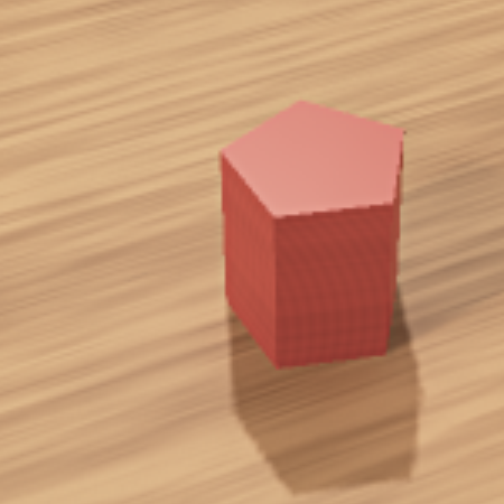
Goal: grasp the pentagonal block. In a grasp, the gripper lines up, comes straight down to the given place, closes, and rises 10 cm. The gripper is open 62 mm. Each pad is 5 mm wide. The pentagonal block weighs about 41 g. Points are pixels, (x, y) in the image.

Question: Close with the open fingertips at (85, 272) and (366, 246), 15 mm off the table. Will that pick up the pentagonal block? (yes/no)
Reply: no
